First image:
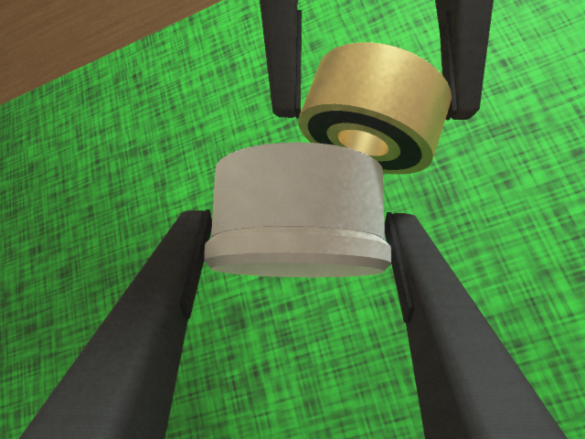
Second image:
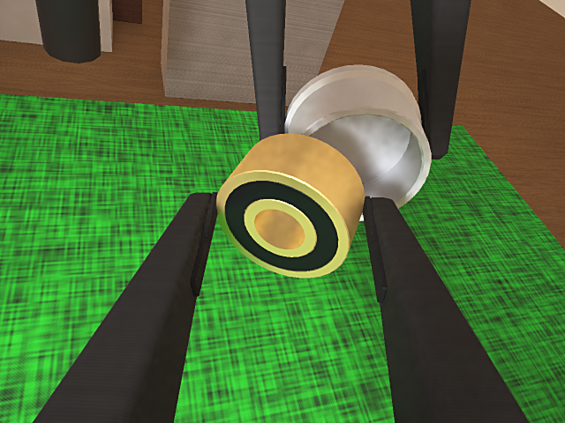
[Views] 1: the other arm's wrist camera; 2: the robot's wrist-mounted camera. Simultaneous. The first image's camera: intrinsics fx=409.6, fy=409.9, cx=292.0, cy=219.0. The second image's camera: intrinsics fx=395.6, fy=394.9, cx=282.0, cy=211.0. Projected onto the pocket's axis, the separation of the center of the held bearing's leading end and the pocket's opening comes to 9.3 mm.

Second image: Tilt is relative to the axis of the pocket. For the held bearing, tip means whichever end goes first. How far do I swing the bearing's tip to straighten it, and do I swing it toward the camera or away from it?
3°, toward the camera
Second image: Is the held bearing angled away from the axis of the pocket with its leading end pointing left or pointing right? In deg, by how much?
right, 19°
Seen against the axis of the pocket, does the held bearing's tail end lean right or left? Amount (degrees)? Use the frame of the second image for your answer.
left, 19°
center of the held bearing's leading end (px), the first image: [362, 143]
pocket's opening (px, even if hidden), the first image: [298, 173]
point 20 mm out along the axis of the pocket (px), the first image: [299, 106]
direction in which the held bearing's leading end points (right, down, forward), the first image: [-0.34, 0.92, -0.19]
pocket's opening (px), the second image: [357, 171]
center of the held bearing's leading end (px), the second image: [300, 190]
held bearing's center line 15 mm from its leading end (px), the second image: [283, 222]
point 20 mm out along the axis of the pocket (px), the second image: [364, 215]
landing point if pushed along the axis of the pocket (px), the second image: [301, 171]
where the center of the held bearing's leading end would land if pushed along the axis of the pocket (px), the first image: [363, 175]
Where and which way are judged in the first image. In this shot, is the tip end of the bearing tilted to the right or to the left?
It's tilted to the left.
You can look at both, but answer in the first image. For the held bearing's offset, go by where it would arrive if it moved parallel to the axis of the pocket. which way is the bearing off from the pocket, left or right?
right
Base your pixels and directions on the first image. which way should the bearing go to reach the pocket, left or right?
left
